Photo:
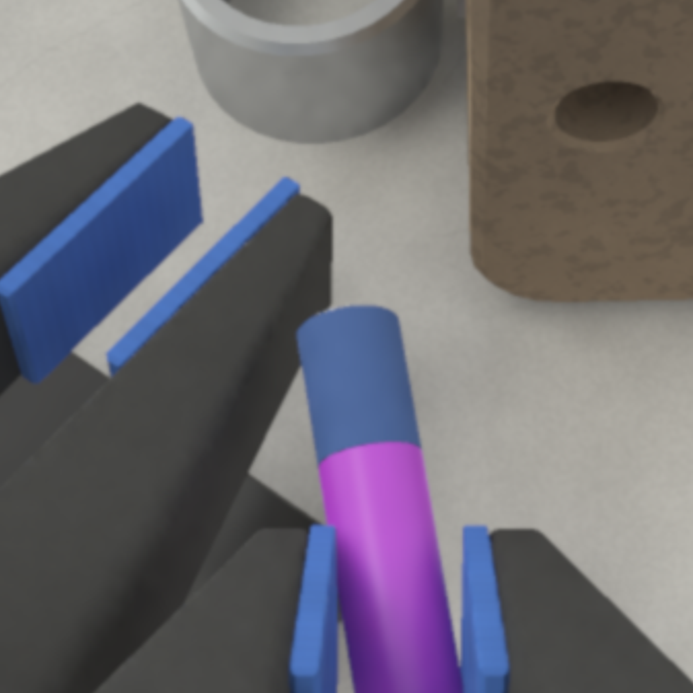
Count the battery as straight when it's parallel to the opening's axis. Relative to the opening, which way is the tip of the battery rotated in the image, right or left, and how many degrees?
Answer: Left, 9 degrees
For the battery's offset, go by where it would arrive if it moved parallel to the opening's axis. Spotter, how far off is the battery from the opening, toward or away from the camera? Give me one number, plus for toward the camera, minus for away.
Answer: +2.8 mm
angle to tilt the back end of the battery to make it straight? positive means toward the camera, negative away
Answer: +5°
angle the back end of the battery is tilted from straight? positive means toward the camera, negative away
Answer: -5°
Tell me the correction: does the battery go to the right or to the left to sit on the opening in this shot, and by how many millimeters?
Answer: To the right, 27.2 millimeters
